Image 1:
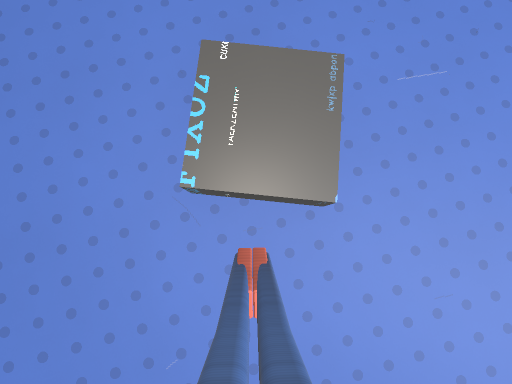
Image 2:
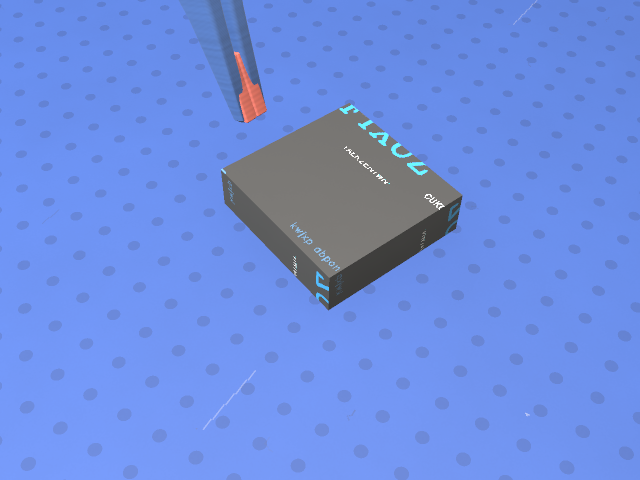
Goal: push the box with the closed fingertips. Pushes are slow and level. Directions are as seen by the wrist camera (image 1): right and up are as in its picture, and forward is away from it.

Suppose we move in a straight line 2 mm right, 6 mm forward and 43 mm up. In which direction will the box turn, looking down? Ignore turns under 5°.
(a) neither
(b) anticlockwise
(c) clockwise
a
